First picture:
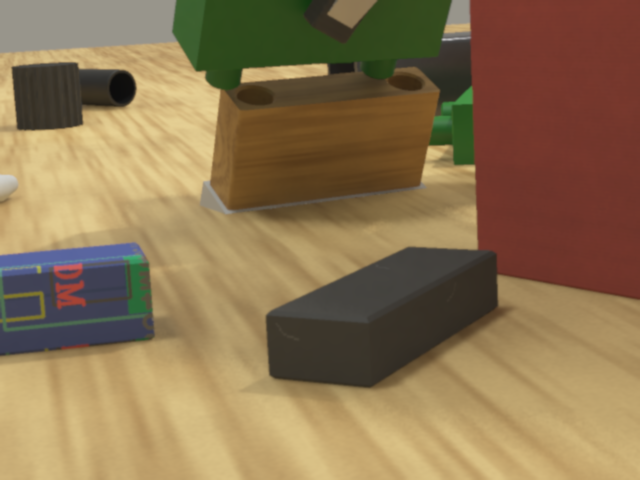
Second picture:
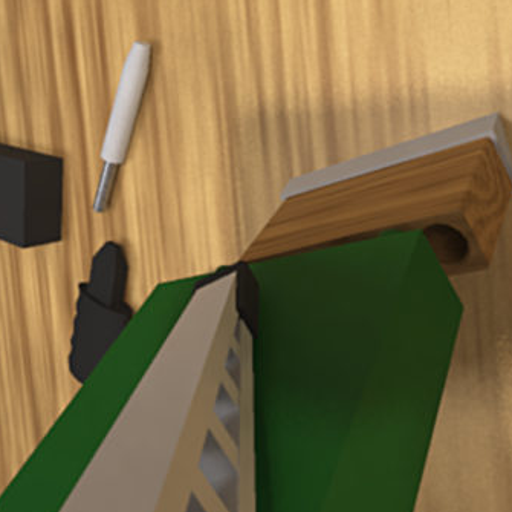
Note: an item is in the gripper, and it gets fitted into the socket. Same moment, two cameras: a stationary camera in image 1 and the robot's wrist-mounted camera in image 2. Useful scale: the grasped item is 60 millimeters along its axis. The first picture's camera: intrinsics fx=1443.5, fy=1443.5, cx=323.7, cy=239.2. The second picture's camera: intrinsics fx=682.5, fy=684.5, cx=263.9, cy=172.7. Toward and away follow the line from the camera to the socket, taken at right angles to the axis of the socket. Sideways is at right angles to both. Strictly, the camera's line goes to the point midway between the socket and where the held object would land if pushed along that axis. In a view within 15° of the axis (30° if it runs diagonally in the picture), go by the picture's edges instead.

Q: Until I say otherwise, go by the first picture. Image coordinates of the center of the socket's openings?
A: (332, 88)
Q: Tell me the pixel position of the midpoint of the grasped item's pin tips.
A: (301, 76)
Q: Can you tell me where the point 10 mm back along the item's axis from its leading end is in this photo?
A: (308, 39)
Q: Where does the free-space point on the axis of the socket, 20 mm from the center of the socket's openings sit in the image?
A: (344, 9)
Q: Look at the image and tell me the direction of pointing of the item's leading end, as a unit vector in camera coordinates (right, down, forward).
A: [-0.17, 0.78, 0.60]
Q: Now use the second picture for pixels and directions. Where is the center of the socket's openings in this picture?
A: (348, 266)
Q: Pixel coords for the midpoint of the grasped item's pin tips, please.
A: (308, 263)
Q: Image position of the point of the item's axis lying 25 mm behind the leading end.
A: (257, 361)
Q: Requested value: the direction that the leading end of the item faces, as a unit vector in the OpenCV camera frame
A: [0.39, -0.56, 0.73]
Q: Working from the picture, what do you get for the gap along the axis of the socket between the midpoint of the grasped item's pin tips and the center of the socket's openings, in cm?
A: 0.2 cm
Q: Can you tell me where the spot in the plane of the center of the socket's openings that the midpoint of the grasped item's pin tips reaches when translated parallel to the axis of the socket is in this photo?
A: (312, 257)
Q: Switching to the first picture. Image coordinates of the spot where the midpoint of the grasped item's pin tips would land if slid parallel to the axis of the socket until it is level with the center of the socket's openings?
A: (300, 83)
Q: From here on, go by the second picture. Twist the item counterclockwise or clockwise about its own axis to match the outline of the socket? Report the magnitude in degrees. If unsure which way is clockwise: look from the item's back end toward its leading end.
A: Counterclockwise, 2°
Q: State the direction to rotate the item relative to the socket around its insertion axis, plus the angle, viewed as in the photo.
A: counterclockwise, 2°
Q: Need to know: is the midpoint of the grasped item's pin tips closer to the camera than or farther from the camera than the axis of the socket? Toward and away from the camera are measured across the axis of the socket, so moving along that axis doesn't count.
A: Farther
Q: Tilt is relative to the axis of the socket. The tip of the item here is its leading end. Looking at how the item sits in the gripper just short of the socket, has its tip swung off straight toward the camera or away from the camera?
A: Its tip has swung 2° toward the camera.
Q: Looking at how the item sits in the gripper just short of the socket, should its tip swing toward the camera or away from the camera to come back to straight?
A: Its tip should swing 2° away from the camera.
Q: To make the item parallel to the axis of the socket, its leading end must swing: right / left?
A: Right
